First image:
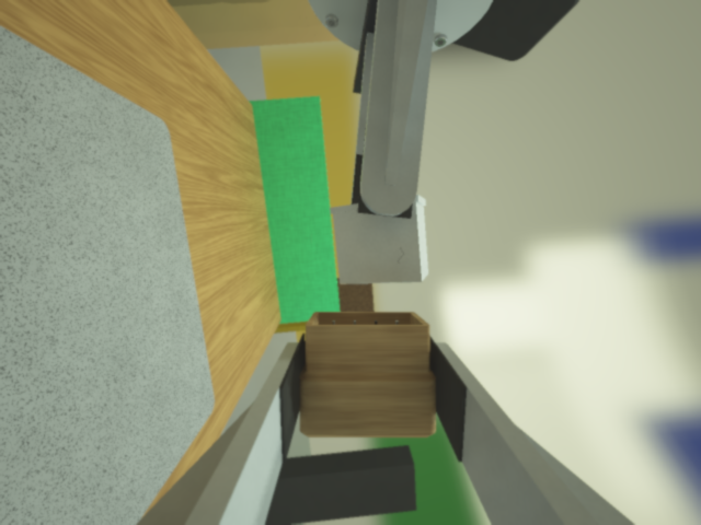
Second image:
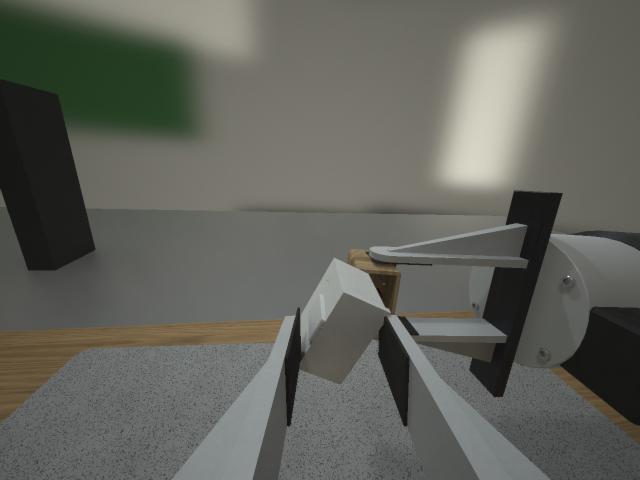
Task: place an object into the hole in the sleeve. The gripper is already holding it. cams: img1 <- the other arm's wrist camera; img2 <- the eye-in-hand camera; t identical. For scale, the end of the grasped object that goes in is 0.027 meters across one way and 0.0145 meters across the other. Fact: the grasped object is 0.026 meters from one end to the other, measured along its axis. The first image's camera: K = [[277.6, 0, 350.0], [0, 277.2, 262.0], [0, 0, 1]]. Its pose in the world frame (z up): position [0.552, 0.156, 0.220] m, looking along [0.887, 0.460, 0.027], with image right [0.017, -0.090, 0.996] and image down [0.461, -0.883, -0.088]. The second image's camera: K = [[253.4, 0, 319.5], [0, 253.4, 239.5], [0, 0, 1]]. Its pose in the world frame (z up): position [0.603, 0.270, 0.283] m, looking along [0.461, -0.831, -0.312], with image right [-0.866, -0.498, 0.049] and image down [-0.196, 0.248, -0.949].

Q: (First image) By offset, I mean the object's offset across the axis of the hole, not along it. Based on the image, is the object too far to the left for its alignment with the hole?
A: No

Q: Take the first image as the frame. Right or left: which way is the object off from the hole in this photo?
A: It's off to the right.

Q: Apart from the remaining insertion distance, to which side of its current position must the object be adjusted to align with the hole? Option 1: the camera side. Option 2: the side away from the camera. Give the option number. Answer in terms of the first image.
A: 1

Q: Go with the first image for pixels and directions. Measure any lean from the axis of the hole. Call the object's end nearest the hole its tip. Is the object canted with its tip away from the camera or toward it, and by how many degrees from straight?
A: Tip away from the camera, 5°

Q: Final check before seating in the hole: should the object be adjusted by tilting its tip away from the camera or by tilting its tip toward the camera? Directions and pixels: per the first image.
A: It should be adjusted by tilting its tip 5° toward the camera.

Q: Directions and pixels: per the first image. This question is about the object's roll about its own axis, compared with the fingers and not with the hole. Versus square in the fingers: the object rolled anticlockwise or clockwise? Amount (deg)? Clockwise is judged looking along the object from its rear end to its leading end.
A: 29 deg clockwise

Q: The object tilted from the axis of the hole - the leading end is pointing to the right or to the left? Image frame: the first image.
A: Right

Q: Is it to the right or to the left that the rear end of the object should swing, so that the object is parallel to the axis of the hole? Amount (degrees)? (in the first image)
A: 5 deg right

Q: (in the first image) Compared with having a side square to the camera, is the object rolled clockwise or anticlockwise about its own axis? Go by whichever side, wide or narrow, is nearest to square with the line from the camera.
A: Clockwise

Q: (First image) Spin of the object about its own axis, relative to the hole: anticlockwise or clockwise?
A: Clockwise

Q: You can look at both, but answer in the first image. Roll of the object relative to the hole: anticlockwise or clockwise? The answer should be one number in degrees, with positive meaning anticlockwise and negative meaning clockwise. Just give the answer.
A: -23
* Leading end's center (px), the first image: (384, 279)
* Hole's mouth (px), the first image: (365, 318)
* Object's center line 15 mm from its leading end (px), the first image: (380, 235)
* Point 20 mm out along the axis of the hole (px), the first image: (365, 245)
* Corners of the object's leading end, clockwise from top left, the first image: (339, 284), (355, 277), (428, 274), (422, 282)
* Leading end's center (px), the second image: (333, 294)
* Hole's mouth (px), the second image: (374, 304)
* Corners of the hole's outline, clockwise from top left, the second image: (360, 272), (397, 275), (387, 335), (353, 332)
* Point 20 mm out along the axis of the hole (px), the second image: (385, 332)
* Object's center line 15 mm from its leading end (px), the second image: (338, 318)
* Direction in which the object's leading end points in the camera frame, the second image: [-0.04, -0.32, 0.95]
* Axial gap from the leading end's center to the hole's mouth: 9.2 mm
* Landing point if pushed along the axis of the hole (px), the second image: (333, 284)
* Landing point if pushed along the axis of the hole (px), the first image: (384, 306)

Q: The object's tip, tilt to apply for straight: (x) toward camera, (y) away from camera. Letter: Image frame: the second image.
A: y

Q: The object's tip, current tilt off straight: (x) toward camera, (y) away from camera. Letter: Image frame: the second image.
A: x
